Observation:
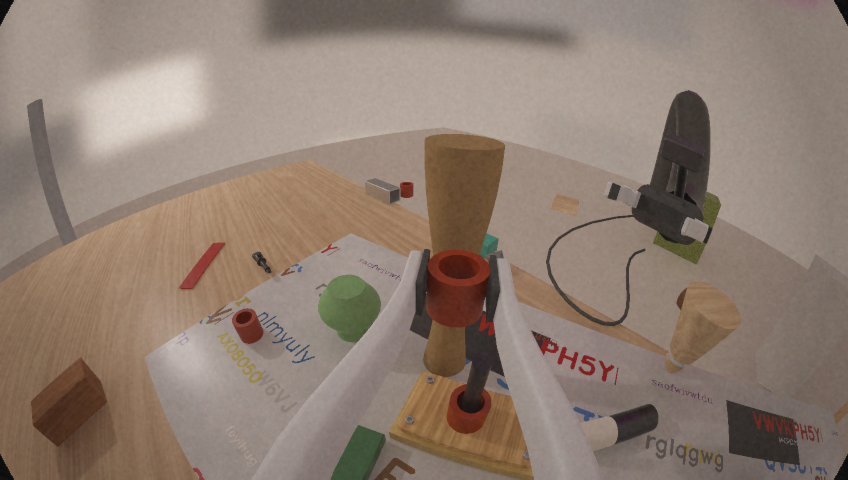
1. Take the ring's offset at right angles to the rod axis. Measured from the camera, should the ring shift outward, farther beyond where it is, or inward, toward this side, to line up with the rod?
Inward

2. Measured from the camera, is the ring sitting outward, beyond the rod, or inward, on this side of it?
Outward

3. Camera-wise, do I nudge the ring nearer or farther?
nearer

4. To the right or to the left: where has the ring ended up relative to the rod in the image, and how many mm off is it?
To the left, 13.8 mm

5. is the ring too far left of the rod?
yes

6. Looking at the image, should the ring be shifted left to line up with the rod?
No
